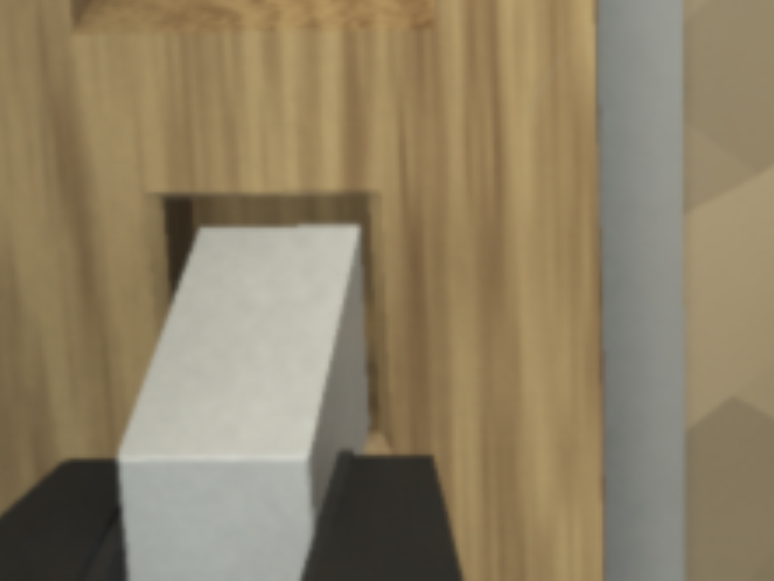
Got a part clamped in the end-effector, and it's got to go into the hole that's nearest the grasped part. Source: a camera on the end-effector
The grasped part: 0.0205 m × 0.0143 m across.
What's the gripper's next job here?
It's lined up and straight, so slide it straight in.
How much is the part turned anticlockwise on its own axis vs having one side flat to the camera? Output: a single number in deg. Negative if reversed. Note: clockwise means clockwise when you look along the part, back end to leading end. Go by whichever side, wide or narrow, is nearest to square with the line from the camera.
16
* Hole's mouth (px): (271, 325)
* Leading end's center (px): (286, 325)
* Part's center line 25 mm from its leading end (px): (231, 532)
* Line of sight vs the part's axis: 37°
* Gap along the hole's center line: 0.2 mm
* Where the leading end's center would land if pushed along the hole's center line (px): (286, 324)
